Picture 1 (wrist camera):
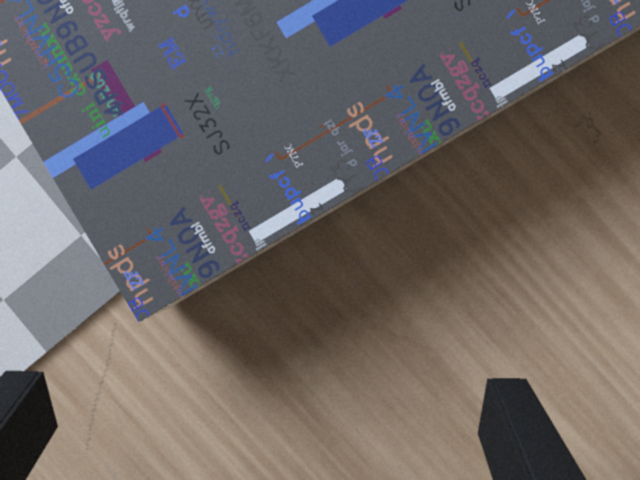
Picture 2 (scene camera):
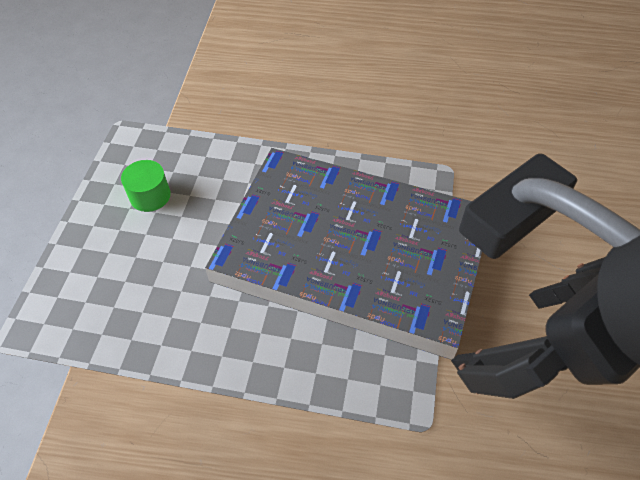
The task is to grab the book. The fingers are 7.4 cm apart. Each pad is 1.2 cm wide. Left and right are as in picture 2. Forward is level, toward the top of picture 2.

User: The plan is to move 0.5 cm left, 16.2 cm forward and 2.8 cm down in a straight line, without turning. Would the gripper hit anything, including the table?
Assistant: Yes
